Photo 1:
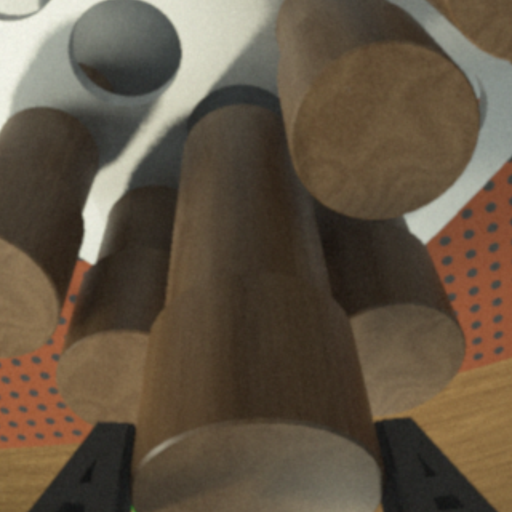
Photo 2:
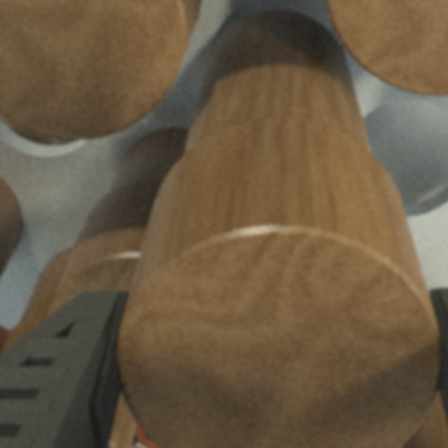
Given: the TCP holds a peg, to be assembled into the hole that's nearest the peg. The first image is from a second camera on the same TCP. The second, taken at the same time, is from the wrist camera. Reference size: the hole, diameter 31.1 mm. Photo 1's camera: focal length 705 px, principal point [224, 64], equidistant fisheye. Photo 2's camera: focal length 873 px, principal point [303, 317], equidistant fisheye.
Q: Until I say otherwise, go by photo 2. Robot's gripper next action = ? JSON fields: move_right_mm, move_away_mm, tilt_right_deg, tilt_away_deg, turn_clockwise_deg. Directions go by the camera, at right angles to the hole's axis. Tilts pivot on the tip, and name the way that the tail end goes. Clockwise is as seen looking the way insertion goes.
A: {"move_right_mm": 0.0, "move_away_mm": 0.0, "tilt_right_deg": 0, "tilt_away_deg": 0, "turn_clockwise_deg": 0}
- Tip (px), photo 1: [241, 158]
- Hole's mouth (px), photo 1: [240, 136]
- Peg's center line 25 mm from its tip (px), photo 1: [244, 207]
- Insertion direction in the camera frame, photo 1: [0.00, -0.33, 0.94]
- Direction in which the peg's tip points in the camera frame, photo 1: [0.00, -0.33, 0.94]
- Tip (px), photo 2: [277, 79]
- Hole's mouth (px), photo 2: [277, 61]
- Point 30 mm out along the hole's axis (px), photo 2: [277, 103]
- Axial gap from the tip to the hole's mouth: 13.8 mm
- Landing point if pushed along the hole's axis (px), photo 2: [277, 61]
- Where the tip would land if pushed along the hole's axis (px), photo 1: [240, 136]
